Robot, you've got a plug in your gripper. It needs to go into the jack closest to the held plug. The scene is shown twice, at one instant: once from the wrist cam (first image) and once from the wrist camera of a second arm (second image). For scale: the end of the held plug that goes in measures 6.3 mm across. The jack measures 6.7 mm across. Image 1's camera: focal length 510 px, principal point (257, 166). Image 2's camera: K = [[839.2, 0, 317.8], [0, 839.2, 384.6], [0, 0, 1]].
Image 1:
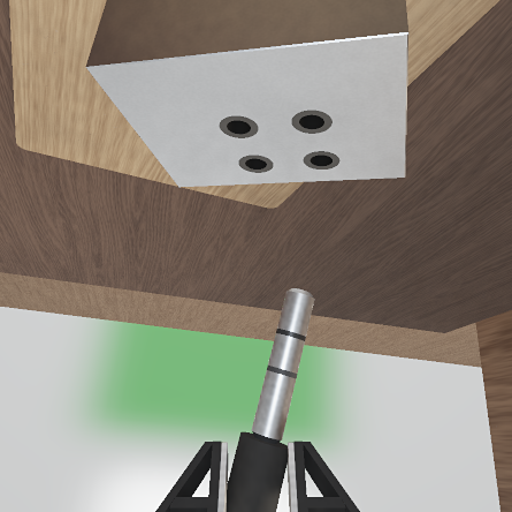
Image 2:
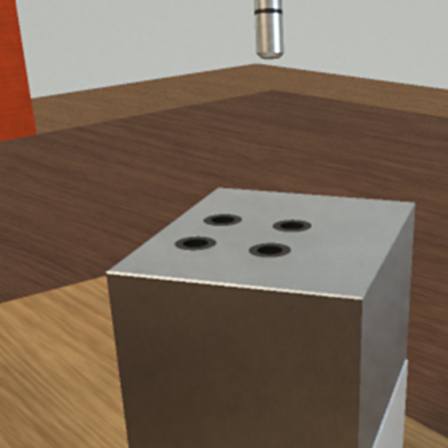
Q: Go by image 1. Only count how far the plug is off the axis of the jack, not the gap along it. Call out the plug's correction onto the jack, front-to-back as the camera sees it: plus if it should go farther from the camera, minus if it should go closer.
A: +1 mm
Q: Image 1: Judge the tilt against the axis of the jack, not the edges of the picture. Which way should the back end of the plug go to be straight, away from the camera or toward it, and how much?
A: Toward the camera, 7 degrees.
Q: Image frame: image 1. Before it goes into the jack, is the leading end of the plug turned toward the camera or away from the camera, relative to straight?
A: toward
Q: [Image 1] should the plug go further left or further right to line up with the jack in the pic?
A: further right
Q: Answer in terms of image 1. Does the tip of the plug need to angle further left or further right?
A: Further left
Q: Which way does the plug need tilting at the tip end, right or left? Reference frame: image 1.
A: Left
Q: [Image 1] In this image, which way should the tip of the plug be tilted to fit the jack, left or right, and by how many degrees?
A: Left, 12 degrees
